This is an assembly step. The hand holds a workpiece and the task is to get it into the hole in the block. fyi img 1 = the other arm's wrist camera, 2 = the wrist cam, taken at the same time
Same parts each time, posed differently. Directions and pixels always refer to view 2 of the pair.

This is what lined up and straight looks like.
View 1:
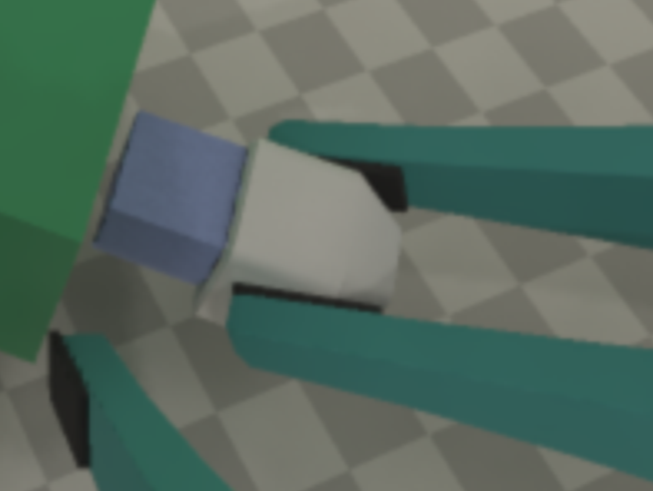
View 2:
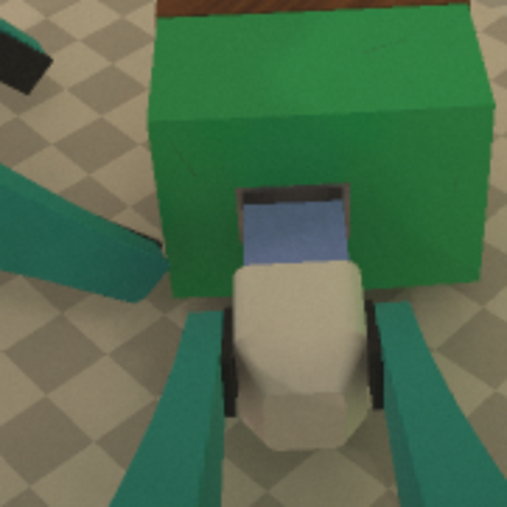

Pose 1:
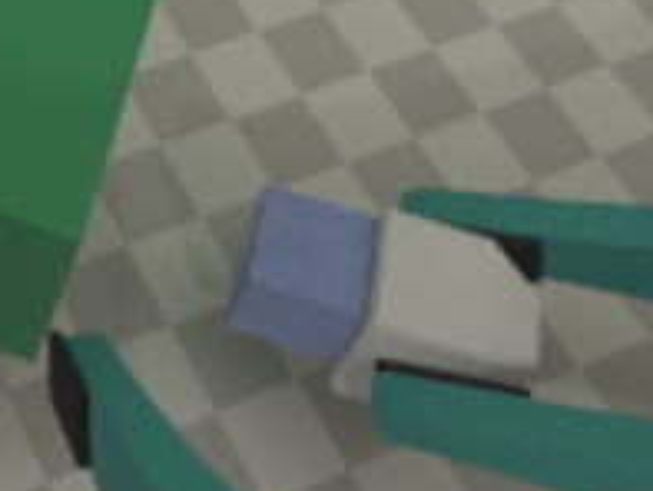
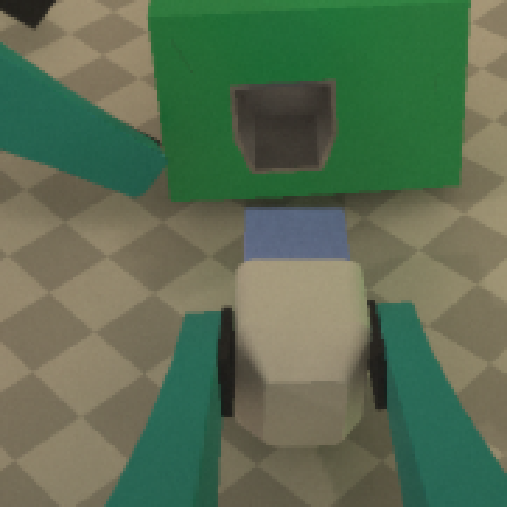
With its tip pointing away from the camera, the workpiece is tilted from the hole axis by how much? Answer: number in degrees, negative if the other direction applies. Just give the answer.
3

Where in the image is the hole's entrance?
(285, 128)

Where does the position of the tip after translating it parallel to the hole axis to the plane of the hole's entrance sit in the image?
(286, 161)

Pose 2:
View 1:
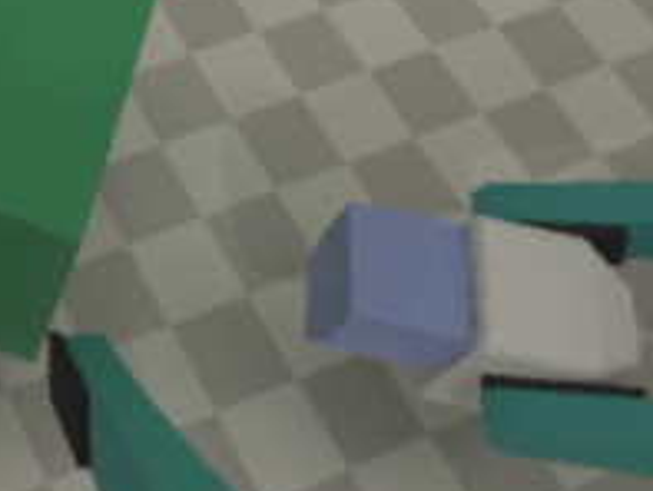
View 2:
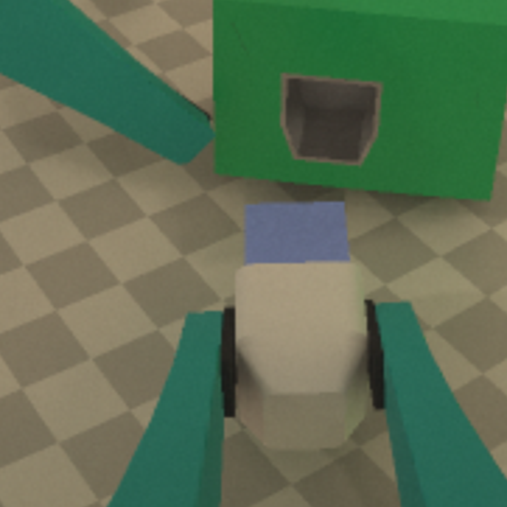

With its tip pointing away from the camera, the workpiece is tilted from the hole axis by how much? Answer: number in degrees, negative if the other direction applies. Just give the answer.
-1

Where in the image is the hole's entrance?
(329, 121)

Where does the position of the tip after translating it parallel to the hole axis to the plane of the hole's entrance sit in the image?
(317, 119)

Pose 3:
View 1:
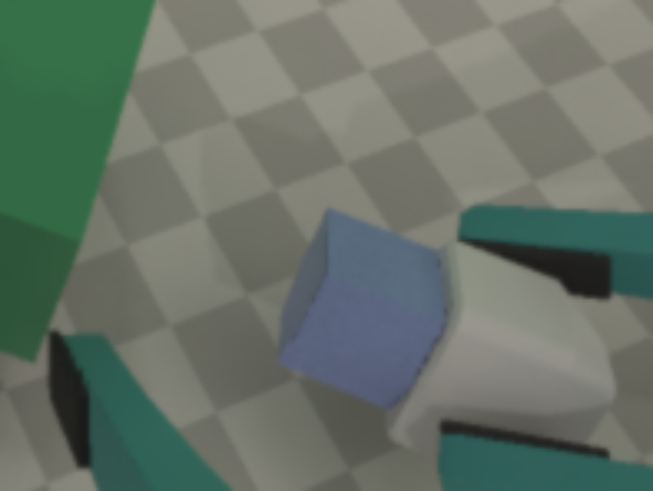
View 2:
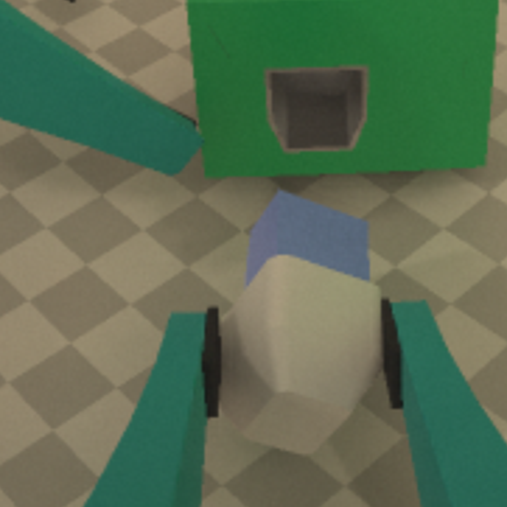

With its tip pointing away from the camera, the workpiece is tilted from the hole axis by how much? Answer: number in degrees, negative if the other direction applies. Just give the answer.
-1

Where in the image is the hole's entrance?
(317, 110)

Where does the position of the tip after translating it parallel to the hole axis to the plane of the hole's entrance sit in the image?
(296, 118)

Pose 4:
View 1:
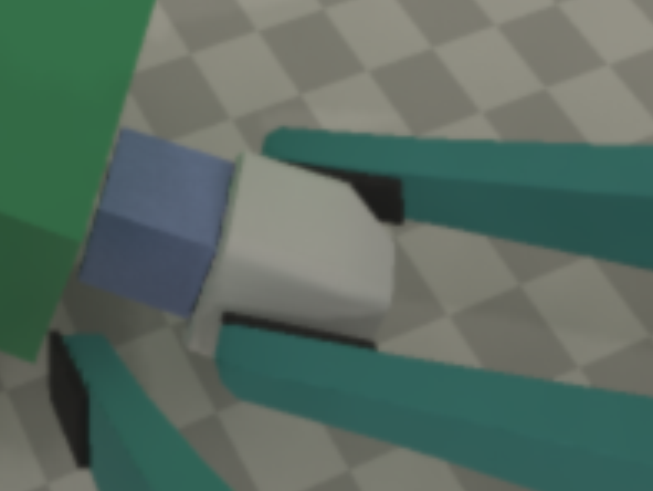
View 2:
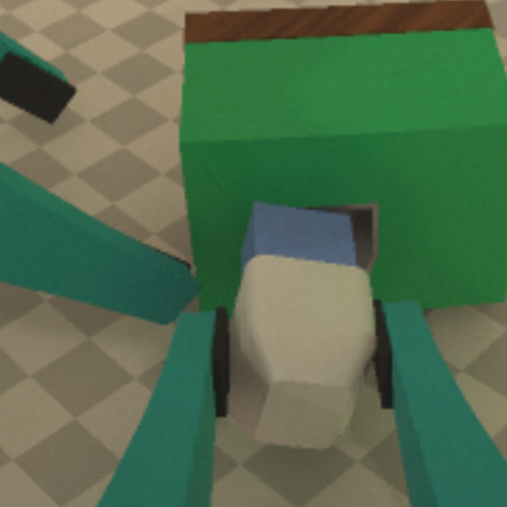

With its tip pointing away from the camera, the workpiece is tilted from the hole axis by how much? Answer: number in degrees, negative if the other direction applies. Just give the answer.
3

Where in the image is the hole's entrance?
(323, 250)

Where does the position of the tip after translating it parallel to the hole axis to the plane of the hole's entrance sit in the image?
(290, 242)
